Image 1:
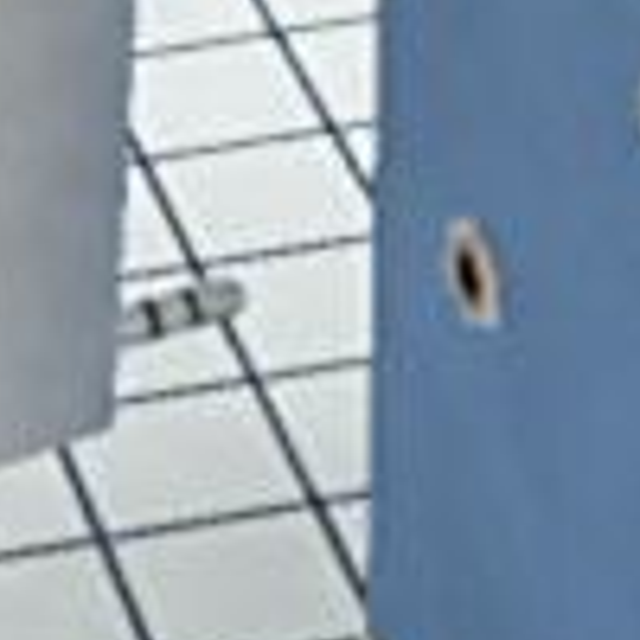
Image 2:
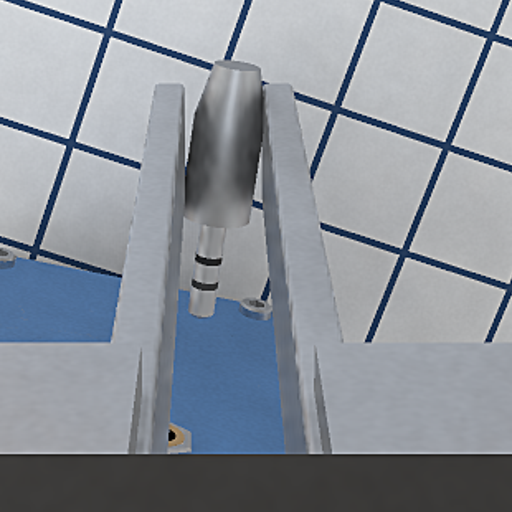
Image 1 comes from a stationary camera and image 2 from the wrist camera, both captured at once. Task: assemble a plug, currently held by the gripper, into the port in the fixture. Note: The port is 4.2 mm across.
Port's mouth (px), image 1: [467, 275]
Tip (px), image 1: [239, 293]
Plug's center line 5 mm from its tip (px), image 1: [183, 310]
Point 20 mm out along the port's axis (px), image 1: [238, 330]
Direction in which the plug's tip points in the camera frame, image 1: [0.93, -0.26, 0.25]
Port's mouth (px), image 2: [161, 433]
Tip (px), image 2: [200, 315]
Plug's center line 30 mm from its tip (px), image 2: [232, 98]
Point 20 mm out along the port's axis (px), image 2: [191, 301]
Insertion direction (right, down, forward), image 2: [-0.22, 0.95, 0.22]
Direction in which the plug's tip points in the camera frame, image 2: [-0.14, 0.96, 0.23]
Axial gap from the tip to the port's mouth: 19.4 mm
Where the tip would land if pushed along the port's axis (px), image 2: [169, 444]
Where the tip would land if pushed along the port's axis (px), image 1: [461, 240]

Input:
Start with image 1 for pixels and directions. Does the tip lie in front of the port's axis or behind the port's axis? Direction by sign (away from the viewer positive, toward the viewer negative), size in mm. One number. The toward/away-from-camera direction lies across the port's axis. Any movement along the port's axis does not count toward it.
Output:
-0.6
